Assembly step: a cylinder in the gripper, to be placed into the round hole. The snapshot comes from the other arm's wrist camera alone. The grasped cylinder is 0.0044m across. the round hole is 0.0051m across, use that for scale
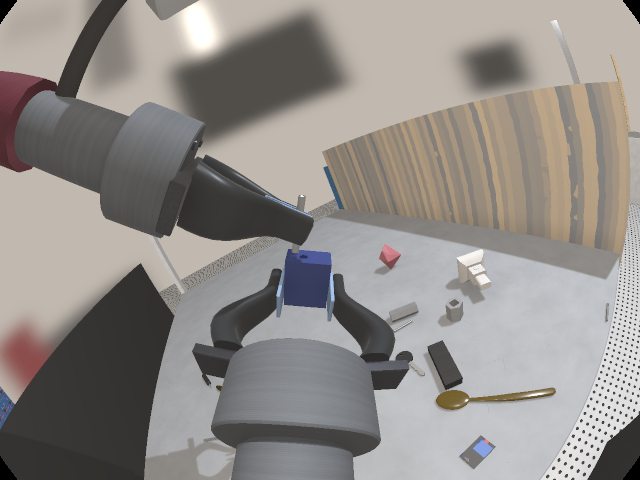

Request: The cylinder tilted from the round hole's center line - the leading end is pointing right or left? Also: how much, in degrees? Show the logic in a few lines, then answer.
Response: Leading end at (295, 252)
30 mm back along its center line: (301, 205)
If it were straight, that would be at (298, 205)
The difference has a component of 2.9 px right
At about 1.72 px/mm, that's 2.9 / 1.72 = 1.7 mm
Its back end leans asin(1.7 / 30) = 3° that way, so its leading end points left
Final answer: Left, 3°
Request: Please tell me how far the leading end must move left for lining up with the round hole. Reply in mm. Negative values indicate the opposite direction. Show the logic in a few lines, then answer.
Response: Leading end at (295, 252), round hole at (303, 256)
Gap along the axis ≈ 3.4 mm
Pushed straight in, it lands at (294, 257)
Its miss has a component of 8.7 px left
Scale that way ≈ 1.58 px/mm
Offset = 8.7 / 1.58 = 5.5 mm
Final answer: -5.5
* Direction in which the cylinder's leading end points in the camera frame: [-0.14, 0.94, 0.30]
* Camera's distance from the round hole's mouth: 15.3 cm
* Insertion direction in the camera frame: [-0.09, 0.91, 0.40]
